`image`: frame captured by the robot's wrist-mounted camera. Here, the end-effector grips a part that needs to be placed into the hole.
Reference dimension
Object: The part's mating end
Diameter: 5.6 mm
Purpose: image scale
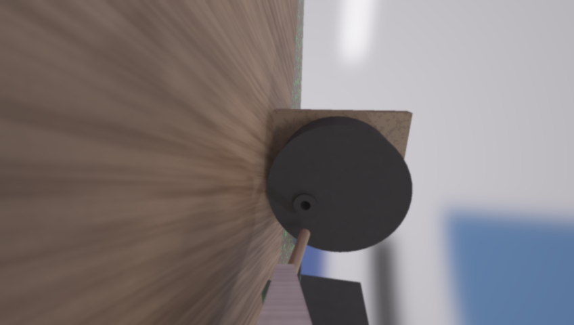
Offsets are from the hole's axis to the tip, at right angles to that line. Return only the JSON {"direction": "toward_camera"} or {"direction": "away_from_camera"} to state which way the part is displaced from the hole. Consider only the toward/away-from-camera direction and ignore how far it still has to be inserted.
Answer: {"direction": "away_from_camera"}

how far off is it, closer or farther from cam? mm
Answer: farther, 12 mm

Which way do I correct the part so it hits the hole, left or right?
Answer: left

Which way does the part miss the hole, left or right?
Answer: right

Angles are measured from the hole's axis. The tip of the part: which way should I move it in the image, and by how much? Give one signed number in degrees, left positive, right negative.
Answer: 7°

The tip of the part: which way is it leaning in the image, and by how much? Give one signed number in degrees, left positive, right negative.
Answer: -7°

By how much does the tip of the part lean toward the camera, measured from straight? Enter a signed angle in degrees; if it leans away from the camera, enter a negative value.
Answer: 5°

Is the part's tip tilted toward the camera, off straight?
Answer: Yes.

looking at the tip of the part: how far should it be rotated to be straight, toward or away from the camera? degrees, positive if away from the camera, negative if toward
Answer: +5°
